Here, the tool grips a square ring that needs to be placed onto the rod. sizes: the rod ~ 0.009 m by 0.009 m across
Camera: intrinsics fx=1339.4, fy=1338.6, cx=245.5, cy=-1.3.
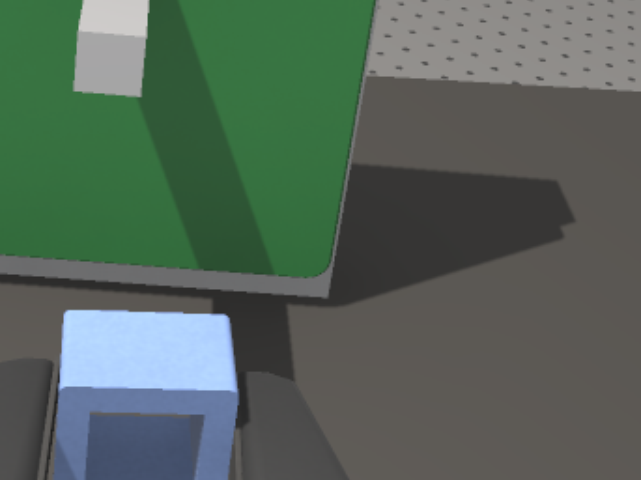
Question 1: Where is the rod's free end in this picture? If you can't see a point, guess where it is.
(109, 64)

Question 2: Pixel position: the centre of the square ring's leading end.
(141, 375)

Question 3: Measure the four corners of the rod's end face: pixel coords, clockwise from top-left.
(77, 30), (146, 36), (140, 96), (73, 91)

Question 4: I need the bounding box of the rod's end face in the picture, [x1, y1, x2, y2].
[73, 30, 146, 96]

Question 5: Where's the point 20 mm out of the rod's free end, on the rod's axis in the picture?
(100, 140)

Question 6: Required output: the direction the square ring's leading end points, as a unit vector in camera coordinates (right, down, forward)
[-0.08, -0.43, 0.90]

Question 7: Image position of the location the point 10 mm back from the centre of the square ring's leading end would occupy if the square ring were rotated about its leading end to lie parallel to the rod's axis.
(138, 439)

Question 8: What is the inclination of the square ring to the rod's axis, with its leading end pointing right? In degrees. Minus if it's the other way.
-3

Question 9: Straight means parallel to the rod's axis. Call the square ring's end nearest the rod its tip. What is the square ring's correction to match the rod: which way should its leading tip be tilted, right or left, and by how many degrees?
Right, 3 degrees

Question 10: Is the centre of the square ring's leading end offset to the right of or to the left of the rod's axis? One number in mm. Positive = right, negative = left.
7.0

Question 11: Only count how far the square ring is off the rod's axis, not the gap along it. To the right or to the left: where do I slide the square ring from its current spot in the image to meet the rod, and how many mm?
To the left, 7.0 mm

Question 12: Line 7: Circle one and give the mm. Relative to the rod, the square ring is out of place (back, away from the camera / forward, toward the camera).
Back, away from the camera, 18.0 mm

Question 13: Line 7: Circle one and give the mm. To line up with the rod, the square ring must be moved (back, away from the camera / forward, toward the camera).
Forward, toward the camera, 18.0 mm

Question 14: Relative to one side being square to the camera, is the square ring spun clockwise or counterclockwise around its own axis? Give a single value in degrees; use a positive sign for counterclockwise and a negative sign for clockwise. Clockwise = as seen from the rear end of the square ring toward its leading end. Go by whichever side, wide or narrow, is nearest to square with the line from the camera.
-5

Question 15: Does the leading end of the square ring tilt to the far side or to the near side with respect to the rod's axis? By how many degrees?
near side, 1 deg
